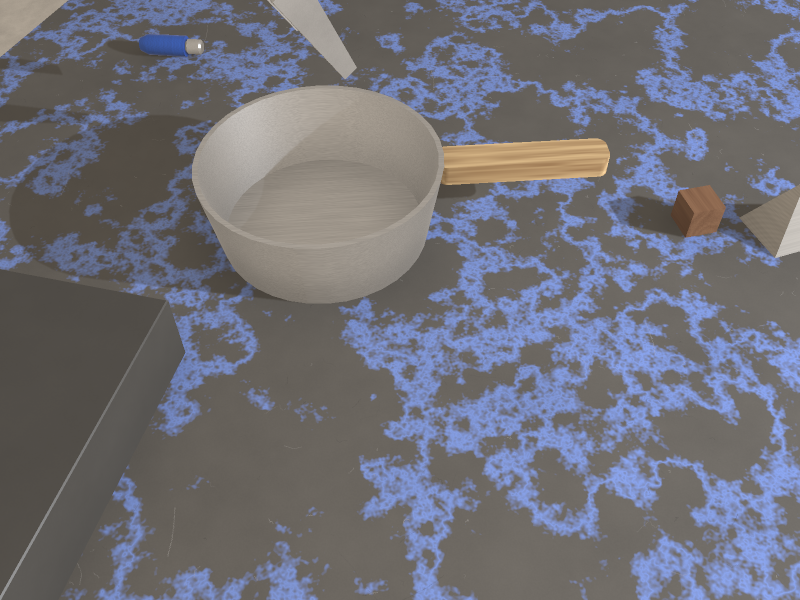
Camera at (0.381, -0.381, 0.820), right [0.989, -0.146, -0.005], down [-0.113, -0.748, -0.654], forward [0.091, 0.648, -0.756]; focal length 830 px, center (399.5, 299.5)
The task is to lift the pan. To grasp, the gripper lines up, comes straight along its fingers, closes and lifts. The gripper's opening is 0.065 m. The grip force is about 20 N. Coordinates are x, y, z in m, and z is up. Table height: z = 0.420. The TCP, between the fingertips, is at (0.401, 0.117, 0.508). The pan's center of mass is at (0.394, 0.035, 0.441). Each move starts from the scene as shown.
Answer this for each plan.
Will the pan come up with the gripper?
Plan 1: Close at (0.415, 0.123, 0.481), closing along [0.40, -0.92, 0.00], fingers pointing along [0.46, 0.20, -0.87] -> No
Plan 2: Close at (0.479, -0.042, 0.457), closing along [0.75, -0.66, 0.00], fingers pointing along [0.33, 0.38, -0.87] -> No
